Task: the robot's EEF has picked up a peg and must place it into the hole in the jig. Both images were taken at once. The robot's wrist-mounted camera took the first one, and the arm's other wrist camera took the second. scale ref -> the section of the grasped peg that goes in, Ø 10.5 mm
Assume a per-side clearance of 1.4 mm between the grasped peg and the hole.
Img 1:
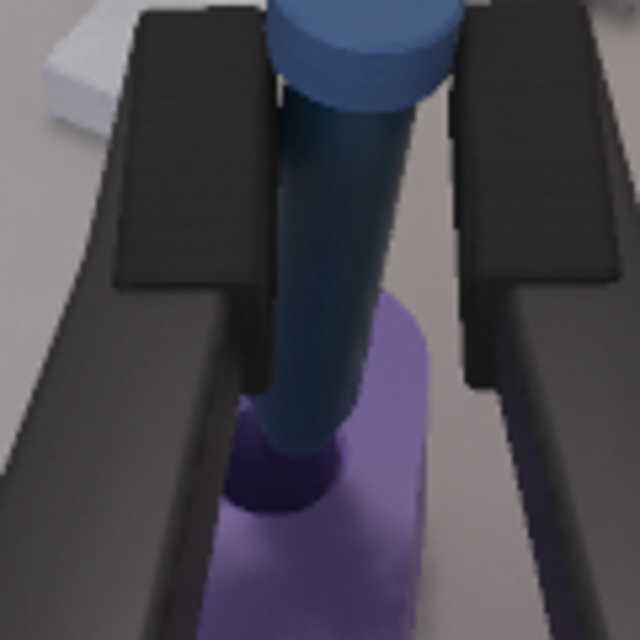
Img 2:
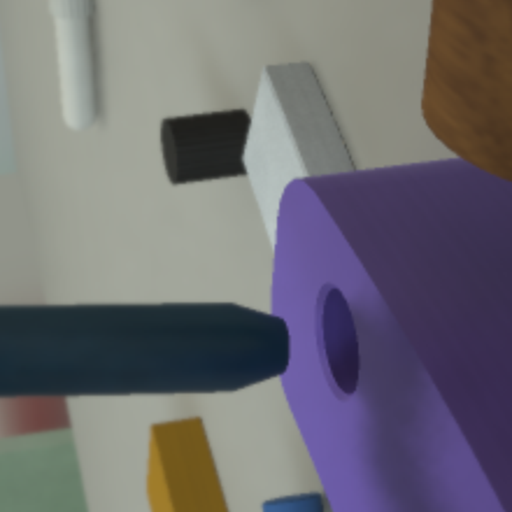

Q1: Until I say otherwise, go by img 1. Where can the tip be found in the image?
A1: (296, 426)

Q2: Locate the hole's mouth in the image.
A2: (274, 453)

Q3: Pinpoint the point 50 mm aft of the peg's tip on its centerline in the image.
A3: (359, 43)

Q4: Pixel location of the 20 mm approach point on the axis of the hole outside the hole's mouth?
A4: (263, 336)

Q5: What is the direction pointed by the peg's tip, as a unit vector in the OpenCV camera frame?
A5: [-0.11, 0.66, 0.74]

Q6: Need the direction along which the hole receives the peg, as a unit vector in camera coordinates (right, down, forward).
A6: [0.02, 0.64, 0.77]

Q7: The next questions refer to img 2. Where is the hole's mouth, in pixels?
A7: (336, 342)

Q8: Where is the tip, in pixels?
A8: (280, 346)

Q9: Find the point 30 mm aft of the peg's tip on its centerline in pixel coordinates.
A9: (31, 351)

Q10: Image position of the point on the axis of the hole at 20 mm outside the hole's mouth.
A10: (183, 367)

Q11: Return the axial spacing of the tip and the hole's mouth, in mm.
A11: 8.5 mm

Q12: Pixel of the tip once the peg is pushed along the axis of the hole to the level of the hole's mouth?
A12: (344, 335)

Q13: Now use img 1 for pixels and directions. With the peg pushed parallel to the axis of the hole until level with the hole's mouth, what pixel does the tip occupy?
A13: (300, 473)

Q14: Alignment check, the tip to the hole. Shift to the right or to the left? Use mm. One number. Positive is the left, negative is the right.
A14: +2.4

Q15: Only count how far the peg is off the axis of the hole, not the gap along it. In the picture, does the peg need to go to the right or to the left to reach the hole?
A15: It needs to go to the left.

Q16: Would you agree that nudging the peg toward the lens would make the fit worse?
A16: Yes

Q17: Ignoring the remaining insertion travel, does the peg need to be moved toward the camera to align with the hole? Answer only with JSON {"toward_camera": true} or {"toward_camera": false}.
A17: {"toward_camera": false}

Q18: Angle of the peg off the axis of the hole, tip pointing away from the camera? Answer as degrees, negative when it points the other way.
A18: -1

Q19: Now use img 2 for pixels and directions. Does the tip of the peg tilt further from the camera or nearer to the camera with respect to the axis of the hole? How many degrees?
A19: Further, 3°
